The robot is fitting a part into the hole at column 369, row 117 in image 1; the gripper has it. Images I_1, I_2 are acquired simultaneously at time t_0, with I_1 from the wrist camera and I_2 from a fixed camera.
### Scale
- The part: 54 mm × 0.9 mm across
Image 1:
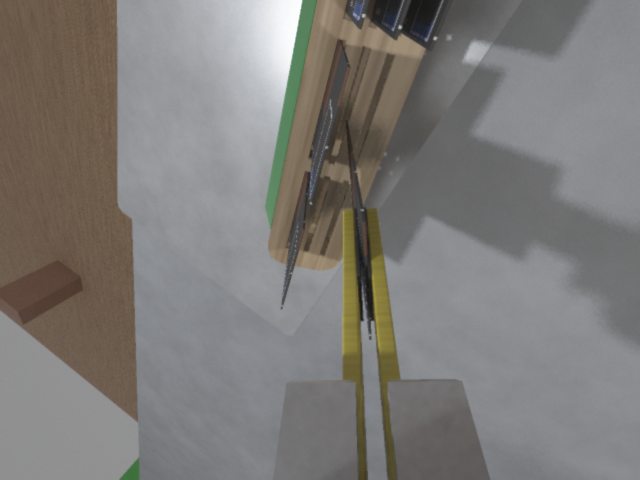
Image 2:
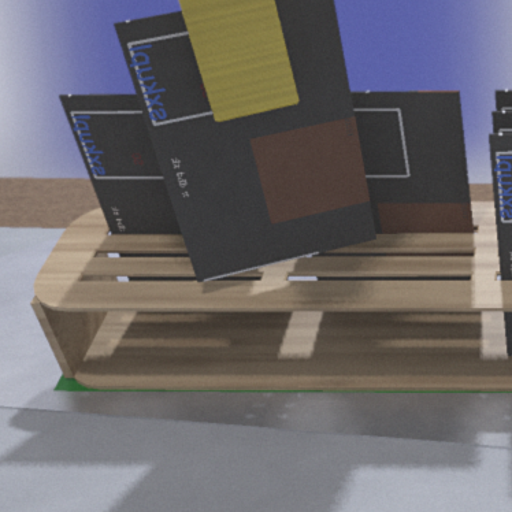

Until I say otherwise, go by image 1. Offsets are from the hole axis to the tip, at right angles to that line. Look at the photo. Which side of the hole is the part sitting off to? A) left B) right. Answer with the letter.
A

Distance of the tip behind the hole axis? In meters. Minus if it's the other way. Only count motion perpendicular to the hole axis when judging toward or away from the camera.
+0.022

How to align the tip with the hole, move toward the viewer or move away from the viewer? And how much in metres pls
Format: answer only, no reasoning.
toward, 0.022 m

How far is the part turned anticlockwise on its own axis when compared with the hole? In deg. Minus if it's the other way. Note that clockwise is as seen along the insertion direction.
+22
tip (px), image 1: (350,170)
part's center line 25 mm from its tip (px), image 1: (353,194)
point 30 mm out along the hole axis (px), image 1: (377,140)
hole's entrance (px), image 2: (378,276)
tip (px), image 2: (288,260)
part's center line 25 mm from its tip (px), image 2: (272,194)
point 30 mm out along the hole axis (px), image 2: (364,197)
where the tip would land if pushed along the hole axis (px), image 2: (292,272)
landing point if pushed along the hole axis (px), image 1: (349,166)
